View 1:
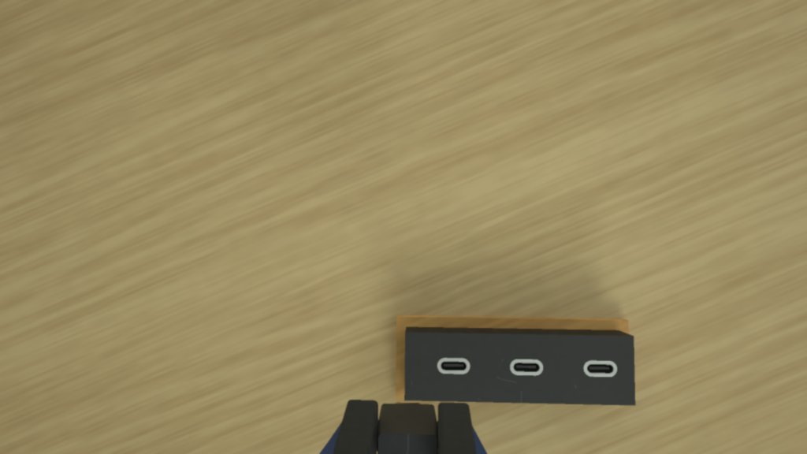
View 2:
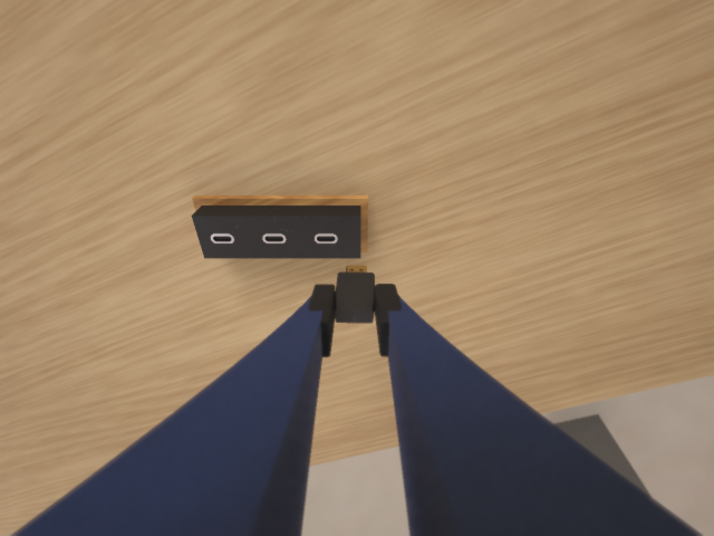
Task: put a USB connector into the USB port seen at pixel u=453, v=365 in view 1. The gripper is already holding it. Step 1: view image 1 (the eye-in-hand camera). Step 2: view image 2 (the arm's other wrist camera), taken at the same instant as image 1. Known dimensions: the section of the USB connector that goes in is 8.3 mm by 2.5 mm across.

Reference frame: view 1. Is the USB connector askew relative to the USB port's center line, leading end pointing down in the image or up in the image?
Down
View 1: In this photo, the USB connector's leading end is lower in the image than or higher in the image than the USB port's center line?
Lower
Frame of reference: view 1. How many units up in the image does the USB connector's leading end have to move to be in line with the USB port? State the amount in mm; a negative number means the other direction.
3.7
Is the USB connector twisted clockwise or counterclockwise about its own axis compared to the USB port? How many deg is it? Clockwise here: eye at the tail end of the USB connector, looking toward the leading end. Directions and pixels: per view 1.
0°
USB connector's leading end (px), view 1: (407, 407)
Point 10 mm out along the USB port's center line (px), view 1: (455, 373)
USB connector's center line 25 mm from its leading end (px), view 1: (407, 443)
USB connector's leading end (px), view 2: (356, 267)
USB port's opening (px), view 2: (326, 238)
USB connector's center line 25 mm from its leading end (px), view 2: (354, 311)
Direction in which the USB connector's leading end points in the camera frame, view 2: [0.02, -0.58, 0.81]
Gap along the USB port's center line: 30.2 mm
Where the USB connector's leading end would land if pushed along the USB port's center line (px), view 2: (356, 231)
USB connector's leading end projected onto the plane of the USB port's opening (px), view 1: (410, 376)
